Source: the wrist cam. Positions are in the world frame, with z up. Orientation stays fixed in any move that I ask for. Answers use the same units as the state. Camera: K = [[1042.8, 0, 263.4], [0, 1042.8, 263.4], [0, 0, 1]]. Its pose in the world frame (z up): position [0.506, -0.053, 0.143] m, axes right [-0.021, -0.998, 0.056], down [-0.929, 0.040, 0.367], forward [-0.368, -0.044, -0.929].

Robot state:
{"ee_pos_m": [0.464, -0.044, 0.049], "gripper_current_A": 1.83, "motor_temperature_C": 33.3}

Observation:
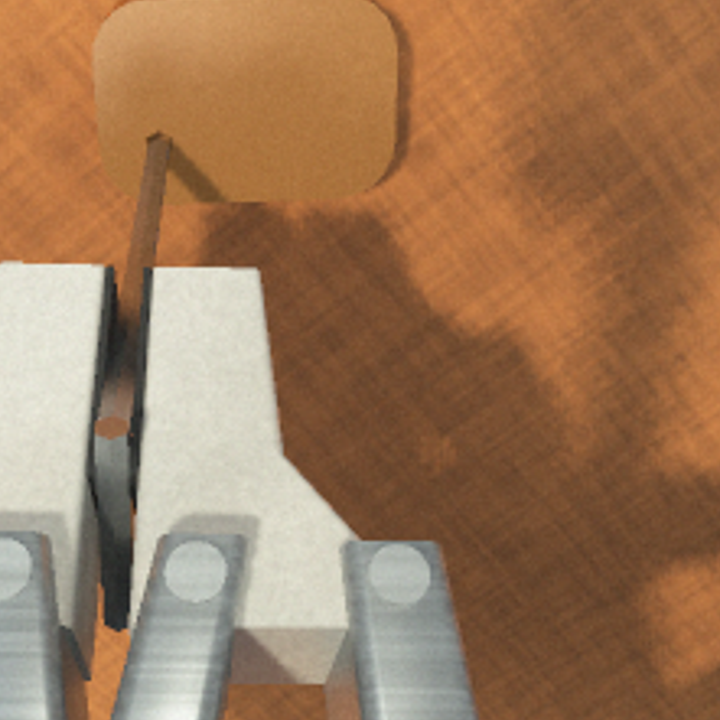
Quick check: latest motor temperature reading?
33.3 C
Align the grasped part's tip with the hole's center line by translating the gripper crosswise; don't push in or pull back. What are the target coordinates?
[0.464, -0.044, 0.049]
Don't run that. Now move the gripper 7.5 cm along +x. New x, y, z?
[0.539, -0.044, 0.049]
